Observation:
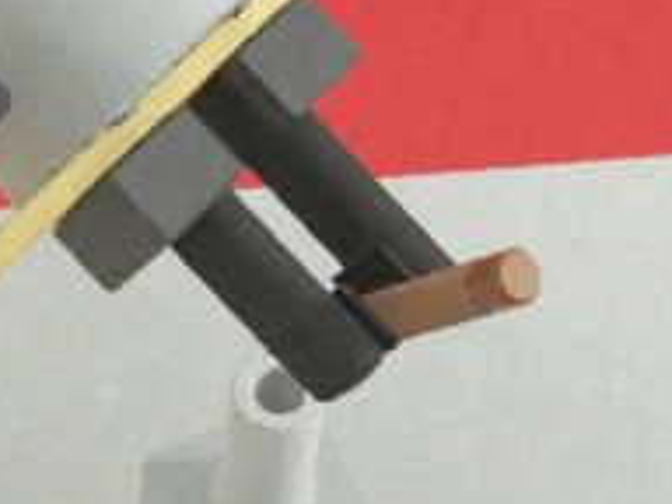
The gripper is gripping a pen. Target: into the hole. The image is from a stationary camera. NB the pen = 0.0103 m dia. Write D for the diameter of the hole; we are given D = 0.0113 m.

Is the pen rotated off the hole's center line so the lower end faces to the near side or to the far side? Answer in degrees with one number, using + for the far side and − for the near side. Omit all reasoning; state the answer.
20
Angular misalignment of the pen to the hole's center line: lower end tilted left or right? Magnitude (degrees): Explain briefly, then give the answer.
Lower end at (268, 353)
50 mm back along its center line: (397, 313)
If it were straight, that would be at (287, 207)
The difference has a component of 123.3 px right
At about 5.33 px/mm, that's 123.3 / 5.33 = 23.1 mm
Its tail end leans asin(23.1 / 50) = 28° that way, so its lower end points left
Answer: left, 28°
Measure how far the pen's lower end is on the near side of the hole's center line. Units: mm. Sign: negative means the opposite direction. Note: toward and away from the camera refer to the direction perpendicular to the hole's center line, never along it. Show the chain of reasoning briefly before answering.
Lower end at (268, 353), hole at (279, 389)
Gap along the axis ≈ 10.4 mm
Pushed straight in, it lands at (264, 379)
Its miss has a component of 7.9 px to the far side
Scale that way ≈ 3.98 px/mm
Offset = 7.9 / 3.98 = 2.0 mm
Answer: -2.0
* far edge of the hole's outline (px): (282, 367)
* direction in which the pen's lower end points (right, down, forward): [-0.46, 0.16, 0.87]
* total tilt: 33°
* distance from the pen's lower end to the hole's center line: 3.9 mm
